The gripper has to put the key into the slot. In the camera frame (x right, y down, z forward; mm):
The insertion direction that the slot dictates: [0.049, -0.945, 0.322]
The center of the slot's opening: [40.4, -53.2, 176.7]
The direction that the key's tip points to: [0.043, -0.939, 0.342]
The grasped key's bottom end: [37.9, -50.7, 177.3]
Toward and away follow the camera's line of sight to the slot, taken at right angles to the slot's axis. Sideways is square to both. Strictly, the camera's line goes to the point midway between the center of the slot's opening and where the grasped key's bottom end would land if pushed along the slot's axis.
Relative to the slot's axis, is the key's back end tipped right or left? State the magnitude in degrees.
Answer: Right, 0.6 degrees
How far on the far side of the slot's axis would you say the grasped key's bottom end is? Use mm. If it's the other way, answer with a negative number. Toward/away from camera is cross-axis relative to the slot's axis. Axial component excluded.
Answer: +0.8
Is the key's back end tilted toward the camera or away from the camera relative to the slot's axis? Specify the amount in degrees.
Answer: Toward, 1.1 degrees
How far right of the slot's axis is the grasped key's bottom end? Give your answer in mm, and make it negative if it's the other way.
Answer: -2.6
